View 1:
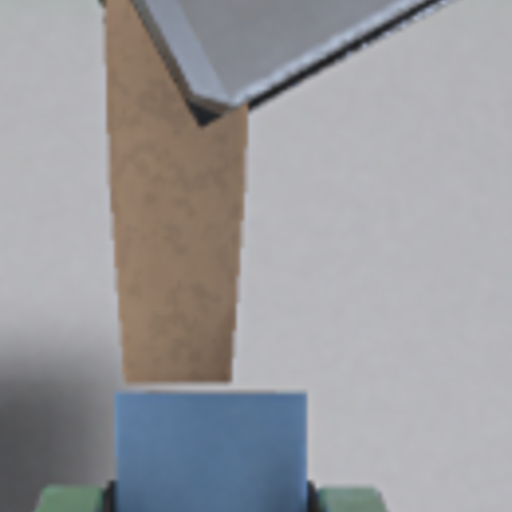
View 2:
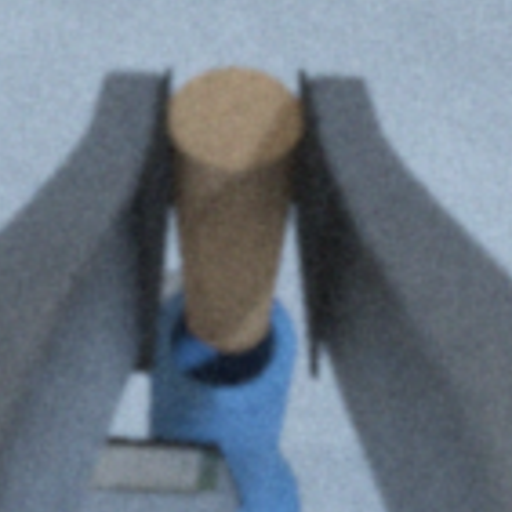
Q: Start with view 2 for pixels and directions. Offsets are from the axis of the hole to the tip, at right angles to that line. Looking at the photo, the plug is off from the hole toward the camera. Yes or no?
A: No
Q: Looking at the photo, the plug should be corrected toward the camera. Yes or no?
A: Yes
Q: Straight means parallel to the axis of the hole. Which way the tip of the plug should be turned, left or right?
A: It should be turned to the left.
